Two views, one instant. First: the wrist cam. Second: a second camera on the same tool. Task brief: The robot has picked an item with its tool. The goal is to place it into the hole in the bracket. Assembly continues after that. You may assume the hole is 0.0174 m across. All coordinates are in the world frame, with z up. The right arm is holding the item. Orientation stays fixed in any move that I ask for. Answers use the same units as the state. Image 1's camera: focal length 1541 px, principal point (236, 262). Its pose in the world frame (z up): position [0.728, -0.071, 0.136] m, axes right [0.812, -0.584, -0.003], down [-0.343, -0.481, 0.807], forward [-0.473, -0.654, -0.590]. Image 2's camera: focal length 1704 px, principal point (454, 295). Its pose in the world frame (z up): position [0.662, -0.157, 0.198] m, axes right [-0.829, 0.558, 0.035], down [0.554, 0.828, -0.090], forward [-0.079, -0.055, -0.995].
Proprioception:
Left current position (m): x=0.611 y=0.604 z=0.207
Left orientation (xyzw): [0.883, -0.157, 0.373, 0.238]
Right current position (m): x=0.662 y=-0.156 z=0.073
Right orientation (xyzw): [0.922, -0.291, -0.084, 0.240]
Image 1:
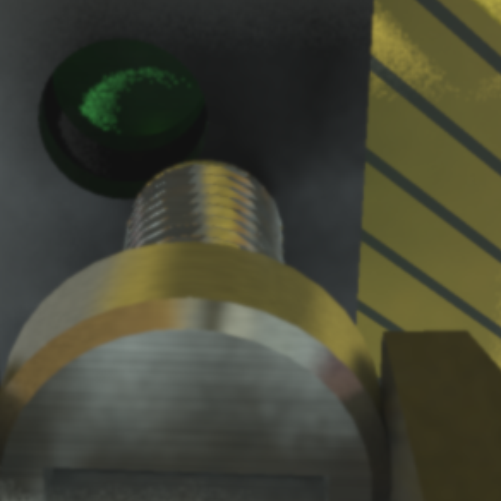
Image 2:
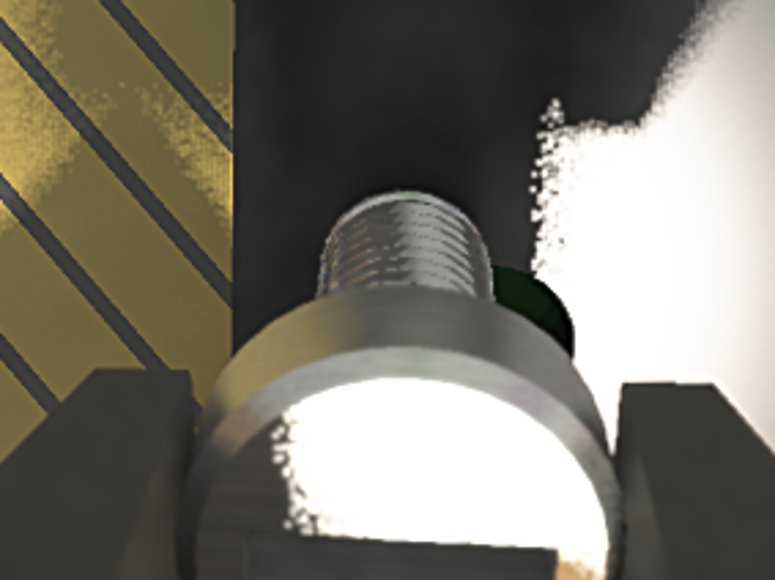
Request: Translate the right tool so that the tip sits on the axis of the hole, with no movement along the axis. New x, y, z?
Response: x=0.660 y=-0.144 z=0.068
